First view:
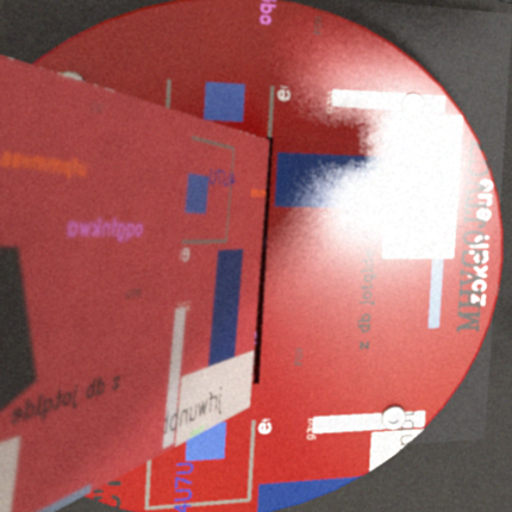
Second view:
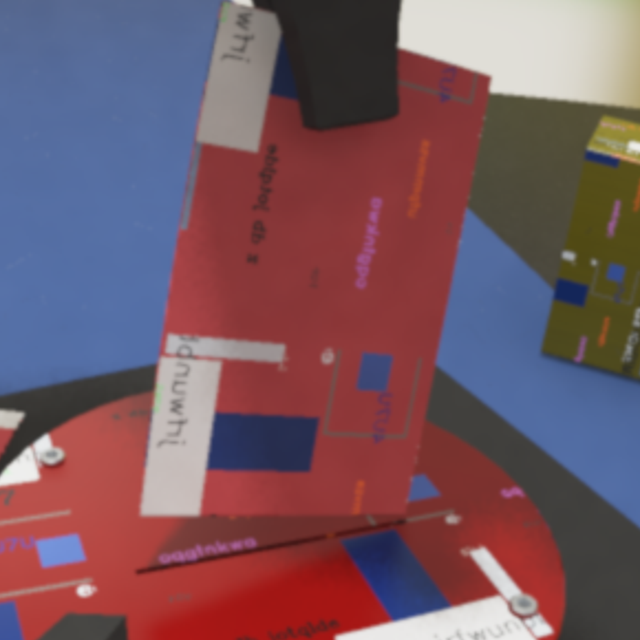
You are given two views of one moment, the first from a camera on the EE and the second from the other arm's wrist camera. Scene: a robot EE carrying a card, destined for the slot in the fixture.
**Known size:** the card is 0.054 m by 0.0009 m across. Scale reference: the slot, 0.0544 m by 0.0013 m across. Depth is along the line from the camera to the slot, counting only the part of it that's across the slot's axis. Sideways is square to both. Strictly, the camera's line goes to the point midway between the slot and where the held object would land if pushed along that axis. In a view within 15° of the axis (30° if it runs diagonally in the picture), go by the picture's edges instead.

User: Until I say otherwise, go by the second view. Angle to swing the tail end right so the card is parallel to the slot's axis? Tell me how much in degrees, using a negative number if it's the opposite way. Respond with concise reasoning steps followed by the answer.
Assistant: Leading end at [280, 515]
50 mm back along its center line: [328, 241]
If it were straight, that would be at [305, 259]
The difference has a component of 22.4 px right
At about 6.12 px/mm, that's 22.4 / 6.12 = 3.7 mm
Its tail end leans asin(3.7 / 50) = 4° that way, so its leading end points left
Answer: -4
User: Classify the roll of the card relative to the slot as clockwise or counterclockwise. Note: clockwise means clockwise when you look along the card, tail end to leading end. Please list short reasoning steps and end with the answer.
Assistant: Across its leading end, its midline runs from [147, 515] to [398, 514]
Matched to the slot, that would run from [145, 513] to [400, 516]
So it's rolled about 2° counterclockwise
Answer: counterclockwise
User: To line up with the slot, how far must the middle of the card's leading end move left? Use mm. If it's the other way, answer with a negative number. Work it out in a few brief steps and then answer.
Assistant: Leading end at [280, 515], slot at [277, 546]
Gap along the axis ≈ 7.3 mm
Pushed straight in, it lands at [278, 545]
Its miss has a component of 0.6 px right
Scale that way ≈ 5.35 px/mm
Offset = 0.6 / 5.35 = 0.1 mm
Answer: 0.1
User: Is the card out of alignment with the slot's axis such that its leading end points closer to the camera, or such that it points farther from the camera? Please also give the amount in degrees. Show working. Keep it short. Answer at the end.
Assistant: If it were straight, the card would be seen about 52° from end-on
It's seen about 71° from end-on
Its tail end leans 71 - 52 = 19° farther from the camera, so its leading end points closer to the camera
Answer: closer, 19°
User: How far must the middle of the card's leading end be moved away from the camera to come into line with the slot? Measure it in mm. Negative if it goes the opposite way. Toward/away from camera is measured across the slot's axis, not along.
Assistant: 0.0
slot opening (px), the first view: [263, 261]
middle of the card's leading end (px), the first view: [258, 269]
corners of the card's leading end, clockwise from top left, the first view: [265, 146], [269, 146], [250, 399], [246, 399]
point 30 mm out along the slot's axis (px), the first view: [237, 303]
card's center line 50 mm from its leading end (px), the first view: [102, 286]
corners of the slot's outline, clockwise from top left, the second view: [140, 569], [400, 519], [403, 523], [142, 573]
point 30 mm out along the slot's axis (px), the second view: [289, 409]
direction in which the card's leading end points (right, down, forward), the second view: [-0.19, 0.96, 0.22]
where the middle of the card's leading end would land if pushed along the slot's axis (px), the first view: [263, 260]
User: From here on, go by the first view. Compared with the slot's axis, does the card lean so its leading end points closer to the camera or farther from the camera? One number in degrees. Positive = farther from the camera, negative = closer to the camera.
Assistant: 3
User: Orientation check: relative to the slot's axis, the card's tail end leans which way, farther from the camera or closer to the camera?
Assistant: closer
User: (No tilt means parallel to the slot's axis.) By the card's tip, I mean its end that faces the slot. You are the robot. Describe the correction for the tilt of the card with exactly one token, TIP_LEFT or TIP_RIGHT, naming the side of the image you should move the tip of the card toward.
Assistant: TIP_LEFT
